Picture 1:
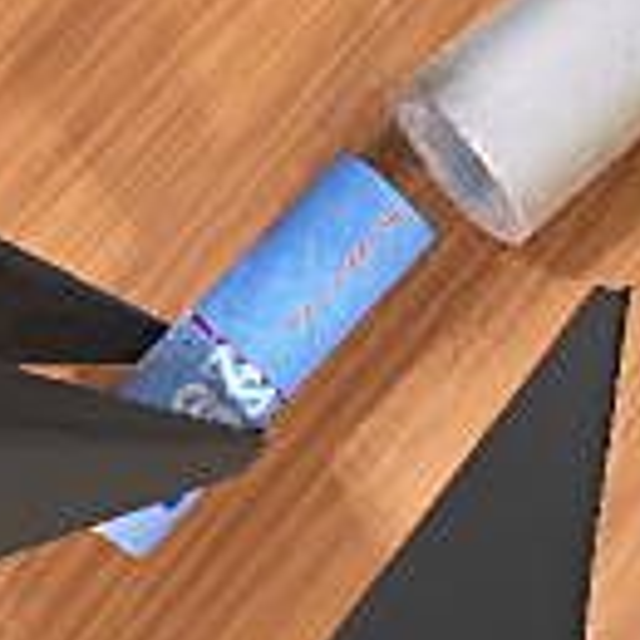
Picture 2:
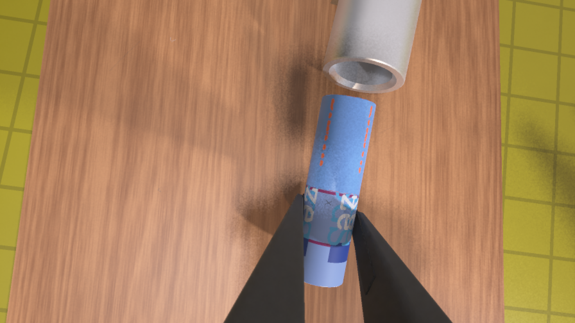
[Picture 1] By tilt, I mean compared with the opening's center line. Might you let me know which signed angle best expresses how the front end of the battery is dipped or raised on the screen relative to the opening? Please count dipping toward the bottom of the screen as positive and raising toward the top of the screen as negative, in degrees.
-7°

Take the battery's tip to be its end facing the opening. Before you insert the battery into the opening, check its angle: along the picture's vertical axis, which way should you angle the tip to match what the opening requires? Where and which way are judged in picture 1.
Down

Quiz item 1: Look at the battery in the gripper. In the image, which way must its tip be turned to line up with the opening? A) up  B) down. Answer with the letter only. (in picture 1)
B

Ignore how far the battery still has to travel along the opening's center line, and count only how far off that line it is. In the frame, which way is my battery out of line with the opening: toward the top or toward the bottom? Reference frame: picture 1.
top

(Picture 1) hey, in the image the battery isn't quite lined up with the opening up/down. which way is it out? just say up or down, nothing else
up

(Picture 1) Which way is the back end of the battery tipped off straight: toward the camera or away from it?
The back end is tipped away from the camera.

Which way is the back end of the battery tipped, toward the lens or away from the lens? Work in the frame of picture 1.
Away from the lens
